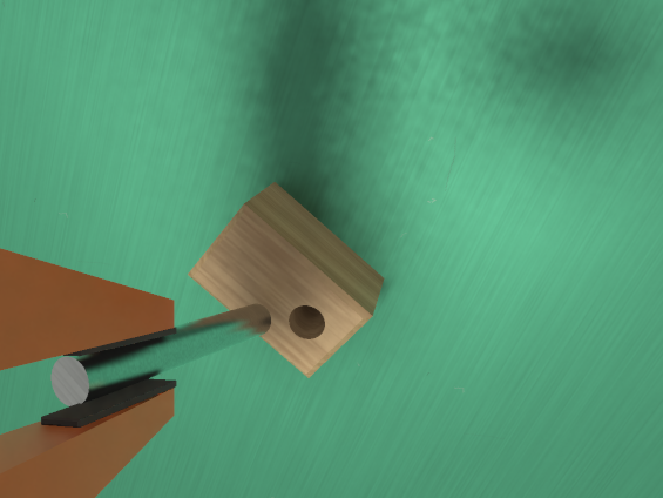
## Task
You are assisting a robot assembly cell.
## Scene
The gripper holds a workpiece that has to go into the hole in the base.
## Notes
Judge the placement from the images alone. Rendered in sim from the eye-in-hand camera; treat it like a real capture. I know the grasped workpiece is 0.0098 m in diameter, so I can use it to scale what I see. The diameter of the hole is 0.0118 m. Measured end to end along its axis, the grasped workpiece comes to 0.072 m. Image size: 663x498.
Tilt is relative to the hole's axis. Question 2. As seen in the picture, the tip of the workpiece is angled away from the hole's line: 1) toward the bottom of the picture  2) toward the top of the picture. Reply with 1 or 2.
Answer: 1
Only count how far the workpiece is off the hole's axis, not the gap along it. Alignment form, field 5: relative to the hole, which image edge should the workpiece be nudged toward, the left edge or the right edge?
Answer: Right edge
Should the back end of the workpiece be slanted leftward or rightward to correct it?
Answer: It should be slanted rightward.
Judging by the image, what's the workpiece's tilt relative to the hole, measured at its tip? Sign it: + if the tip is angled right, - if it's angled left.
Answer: 11.7°
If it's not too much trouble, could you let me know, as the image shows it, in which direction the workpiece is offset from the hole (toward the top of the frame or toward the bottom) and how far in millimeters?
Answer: Toward the top of the frame, 3.6 mm
